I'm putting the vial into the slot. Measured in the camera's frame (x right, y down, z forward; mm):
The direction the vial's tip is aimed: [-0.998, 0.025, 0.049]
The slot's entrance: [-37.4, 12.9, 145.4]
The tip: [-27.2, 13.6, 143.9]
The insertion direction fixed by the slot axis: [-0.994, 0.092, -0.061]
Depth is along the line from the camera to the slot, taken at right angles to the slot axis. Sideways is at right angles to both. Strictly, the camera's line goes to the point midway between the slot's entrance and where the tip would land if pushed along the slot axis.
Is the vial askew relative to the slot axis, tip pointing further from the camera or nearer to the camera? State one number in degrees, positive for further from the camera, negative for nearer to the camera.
+6

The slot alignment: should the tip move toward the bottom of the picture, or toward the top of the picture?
up

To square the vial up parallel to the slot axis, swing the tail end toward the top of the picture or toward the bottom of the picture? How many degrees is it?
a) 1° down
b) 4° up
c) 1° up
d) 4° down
b

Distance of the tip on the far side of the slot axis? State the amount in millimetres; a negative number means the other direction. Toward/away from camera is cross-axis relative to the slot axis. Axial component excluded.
-2.0
